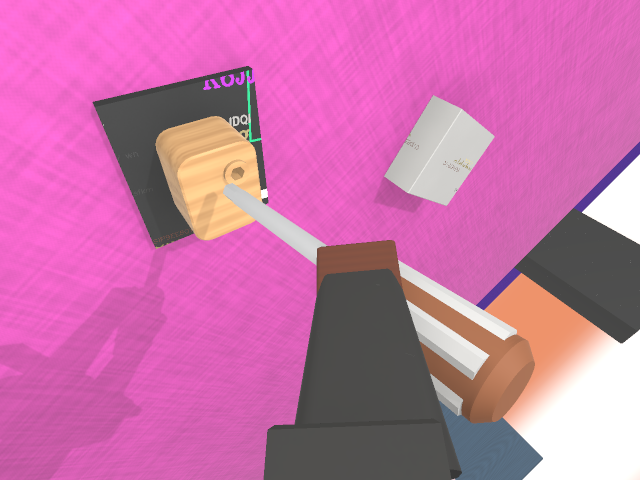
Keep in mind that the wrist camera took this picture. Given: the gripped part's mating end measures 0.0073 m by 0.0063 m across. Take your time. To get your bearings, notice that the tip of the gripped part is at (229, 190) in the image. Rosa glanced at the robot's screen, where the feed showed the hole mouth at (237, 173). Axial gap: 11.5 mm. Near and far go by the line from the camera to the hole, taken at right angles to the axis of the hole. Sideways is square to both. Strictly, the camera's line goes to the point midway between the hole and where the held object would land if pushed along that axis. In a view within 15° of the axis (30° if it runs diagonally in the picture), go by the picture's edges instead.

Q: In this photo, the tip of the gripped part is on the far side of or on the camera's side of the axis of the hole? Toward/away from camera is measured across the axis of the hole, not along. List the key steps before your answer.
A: Tip at (229, 190), hole at (237, 173)
Gap along the axis ≈ 11.5 mm
Pushed straight in, it lands at (219, 177)
Its miss has a component of 8.8 px towards the camera
Scale that way ≈ 1.73 px/mm
Offset = 8.8 / 1.73 = 5.1 mm
=> Camera's side
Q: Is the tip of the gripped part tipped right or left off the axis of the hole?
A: Left
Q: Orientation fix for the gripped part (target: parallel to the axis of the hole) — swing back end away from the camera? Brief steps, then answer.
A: If it were straight, the gripped part would be seen about 40° from end-on
It's seen about 32° from end-on
Its back end leans 40 - 32 = 8° towards the camera, so its tip points away from the camera
=> Yes
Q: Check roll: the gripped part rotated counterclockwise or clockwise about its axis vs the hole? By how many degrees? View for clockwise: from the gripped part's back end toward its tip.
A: Clockwise, 3°
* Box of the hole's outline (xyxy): [230, 166, 244, 180]
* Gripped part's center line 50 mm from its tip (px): (291, 234)
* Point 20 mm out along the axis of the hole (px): (257, 194)
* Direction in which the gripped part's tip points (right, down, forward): [-0.61, -0.40, 0.69]
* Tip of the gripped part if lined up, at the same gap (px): (248, 185)
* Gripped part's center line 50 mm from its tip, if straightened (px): (288, 257)
